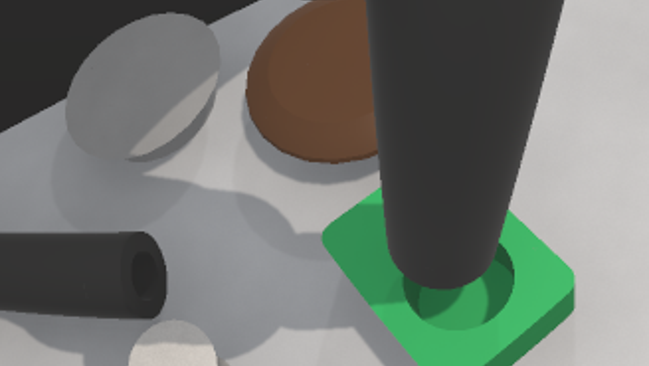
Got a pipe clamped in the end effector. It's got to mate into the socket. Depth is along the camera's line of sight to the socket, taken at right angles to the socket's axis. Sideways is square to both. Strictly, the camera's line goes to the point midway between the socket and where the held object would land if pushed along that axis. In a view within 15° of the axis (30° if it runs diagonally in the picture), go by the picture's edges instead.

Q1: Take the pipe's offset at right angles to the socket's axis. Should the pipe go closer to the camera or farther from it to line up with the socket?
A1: Closer
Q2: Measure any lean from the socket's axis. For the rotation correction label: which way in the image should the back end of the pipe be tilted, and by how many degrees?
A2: Left, 10°
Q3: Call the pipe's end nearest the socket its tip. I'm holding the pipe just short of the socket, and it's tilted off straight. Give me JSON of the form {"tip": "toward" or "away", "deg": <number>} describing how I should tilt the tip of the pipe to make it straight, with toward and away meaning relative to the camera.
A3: {"tip": "toward", "deg": 6}
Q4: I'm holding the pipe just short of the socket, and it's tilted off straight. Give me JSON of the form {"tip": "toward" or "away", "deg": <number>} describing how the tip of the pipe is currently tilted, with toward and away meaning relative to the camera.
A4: {"tip": "away", "deg": 6}
